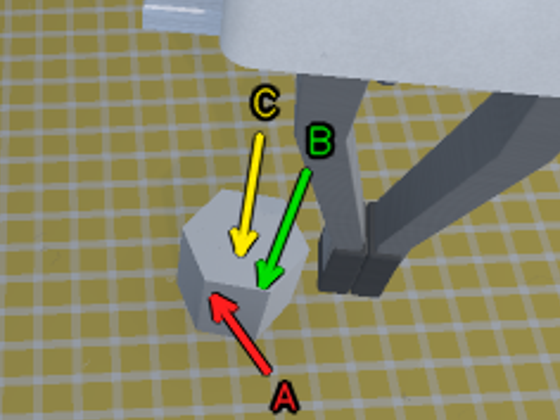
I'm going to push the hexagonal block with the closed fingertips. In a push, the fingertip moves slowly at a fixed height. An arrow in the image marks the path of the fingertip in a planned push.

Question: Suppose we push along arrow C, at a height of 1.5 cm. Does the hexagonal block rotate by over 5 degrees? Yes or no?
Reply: No
